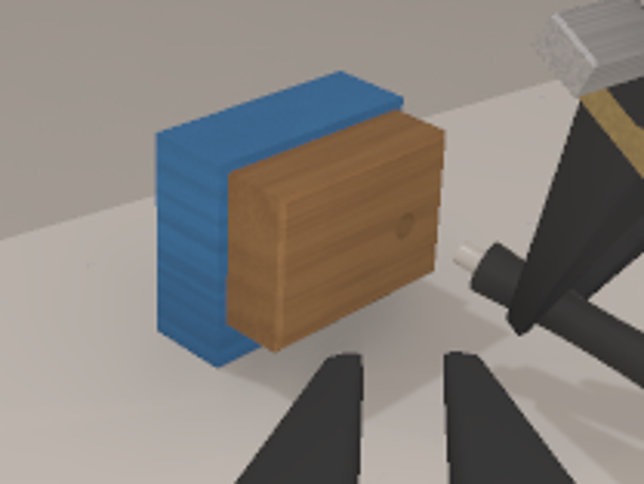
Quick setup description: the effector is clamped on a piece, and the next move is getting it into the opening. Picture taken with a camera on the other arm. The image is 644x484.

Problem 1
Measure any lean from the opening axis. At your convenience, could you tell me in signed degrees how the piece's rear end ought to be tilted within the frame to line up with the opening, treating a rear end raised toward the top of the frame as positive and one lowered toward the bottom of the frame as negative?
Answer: +4°
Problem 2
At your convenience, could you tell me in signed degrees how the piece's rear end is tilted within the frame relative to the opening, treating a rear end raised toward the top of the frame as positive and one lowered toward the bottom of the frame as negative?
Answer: -4°
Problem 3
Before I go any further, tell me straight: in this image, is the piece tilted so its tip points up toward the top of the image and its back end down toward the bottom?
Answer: Yes
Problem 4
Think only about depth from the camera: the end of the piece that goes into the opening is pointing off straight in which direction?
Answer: Toward the camera
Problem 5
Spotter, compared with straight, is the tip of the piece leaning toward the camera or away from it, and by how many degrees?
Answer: Toward the camera, 17°
